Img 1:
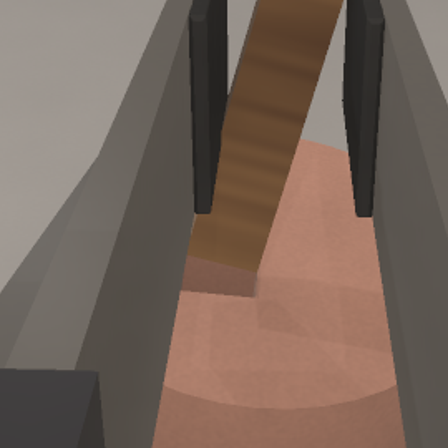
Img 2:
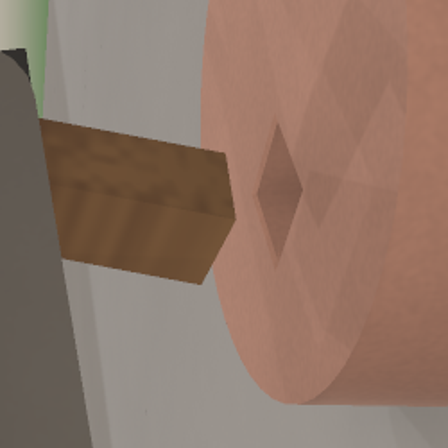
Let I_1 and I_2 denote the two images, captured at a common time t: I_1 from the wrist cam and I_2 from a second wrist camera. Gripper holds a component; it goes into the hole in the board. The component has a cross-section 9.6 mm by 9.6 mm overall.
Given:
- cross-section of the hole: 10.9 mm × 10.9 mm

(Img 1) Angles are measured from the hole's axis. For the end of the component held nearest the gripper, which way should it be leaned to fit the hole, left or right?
left
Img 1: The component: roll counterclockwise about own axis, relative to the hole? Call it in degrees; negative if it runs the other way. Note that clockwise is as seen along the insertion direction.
0
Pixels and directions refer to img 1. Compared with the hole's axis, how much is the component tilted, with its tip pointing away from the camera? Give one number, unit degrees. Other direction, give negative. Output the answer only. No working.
-5
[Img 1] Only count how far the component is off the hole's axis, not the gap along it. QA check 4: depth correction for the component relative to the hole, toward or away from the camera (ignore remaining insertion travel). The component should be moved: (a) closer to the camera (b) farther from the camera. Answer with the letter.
b
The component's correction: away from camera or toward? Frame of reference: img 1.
Away from the camera.
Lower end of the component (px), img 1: (223, 242)
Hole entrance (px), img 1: (219, 265)
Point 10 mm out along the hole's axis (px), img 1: (225, 205)
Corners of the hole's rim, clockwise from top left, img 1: (186, 237), (259, 244), (256, 295), (176, 288)
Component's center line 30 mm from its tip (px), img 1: (286, 37)
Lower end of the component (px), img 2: (213, 219)
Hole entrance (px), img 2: (275, 192)
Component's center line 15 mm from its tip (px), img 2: (66, 191)
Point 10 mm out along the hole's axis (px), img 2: (177, 191)
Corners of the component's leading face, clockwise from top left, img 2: (225, 153), (236, 219), (201, 285), (193, 218)
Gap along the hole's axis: 7.1 mm
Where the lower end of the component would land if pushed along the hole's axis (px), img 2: (285, 219)
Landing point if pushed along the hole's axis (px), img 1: (219, 286)
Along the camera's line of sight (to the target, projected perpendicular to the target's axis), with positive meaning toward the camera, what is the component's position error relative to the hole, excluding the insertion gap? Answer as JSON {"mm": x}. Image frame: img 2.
{"mm": 3.3}
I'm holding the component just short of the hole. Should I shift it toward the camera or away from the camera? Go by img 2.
I should shift it away from the camera.
